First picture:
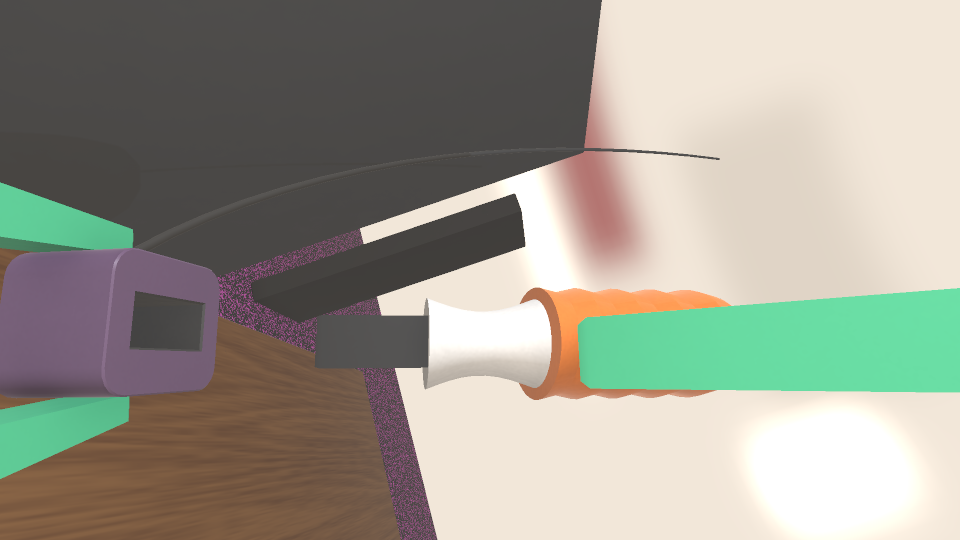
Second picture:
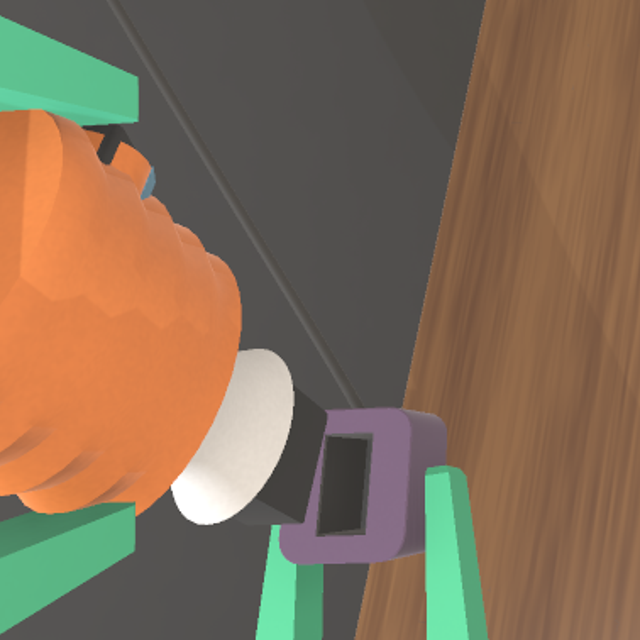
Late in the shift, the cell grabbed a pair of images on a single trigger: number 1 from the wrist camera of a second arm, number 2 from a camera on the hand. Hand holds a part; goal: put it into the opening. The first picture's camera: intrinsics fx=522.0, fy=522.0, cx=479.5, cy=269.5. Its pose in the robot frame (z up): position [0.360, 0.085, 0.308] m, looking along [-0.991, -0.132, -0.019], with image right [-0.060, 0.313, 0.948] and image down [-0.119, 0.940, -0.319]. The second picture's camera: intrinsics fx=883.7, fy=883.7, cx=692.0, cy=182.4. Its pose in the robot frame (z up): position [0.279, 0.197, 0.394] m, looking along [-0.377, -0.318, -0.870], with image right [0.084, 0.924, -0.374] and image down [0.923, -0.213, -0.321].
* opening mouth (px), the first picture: (171, 323)
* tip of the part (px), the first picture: (322, 343)
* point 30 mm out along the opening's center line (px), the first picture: (319, 319)
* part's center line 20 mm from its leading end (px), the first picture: (428, 343)
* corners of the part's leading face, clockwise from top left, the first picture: (317, 316), (329, 323), (327, 366), (314, 367)
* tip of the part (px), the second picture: (291, 469)
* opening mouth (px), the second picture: (345, 483)
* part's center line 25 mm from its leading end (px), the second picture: (214, 419)
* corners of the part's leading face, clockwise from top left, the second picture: (279, 419), (327, 417), (304, 522), (252, 523)
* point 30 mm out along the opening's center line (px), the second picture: (264, 485)
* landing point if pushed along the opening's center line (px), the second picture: (366, 469)
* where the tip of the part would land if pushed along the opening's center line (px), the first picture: (178, 346)

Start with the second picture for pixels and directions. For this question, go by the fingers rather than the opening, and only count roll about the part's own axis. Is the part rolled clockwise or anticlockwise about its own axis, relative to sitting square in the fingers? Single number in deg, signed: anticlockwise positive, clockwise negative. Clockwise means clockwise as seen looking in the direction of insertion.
0

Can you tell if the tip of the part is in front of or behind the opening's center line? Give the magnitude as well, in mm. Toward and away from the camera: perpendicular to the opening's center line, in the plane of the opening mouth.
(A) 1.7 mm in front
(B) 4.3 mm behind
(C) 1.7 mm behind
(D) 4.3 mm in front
D

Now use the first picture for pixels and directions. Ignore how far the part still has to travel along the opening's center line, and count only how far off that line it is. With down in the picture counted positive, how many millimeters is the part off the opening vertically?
4.5 mm

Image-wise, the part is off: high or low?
Low
